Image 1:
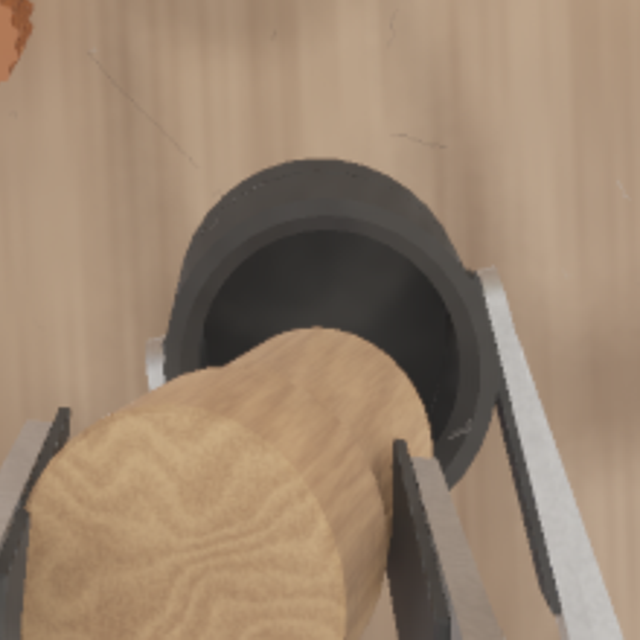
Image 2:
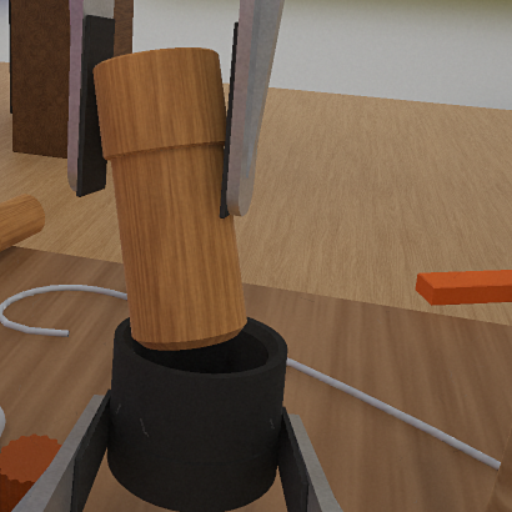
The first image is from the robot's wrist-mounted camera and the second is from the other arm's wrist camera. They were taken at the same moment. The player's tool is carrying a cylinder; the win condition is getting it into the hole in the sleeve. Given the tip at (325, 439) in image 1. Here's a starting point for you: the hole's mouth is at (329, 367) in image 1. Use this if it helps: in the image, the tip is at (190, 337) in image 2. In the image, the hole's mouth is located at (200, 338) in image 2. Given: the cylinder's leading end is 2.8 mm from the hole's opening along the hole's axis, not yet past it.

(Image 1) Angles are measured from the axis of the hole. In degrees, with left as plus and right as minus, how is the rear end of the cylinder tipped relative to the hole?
+13°
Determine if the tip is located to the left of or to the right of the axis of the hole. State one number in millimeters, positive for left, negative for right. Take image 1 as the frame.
1.4
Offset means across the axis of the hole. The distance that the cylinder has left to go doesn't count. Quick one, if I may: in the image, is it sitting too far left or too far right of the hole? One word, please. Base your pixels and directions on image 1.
left
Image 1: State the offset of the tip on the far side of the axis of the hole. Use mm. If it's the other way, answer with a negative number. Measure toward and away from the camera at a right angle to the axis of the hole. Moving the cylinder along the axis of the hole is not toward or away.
6.9
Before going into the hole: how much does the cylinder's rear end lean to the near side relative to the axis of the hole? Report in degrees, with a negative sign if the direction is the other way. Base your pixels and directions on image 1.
8
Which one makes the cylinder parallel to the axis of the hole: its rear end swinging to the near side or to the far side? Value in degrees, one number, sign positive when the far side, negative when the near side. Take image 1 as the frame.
8
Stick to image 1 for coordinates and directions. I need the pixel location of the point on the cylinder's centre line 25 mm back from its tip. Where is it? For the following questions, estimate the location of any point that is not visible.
(273, 491)
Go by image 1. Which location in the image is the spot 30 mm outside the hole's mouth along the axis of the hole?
(341, 460)
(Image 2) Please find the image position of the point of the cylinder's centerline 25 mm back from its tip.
(175, 217)
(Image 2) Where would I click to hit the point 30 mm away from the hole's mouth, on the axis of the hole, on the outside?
(210, 203)
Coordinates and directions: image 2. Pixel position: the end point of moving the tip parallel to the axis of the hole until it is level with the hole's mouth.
(189, 350)
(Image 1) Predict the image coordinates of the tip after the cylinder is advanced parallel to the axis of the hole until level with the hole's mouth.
(324, 431)
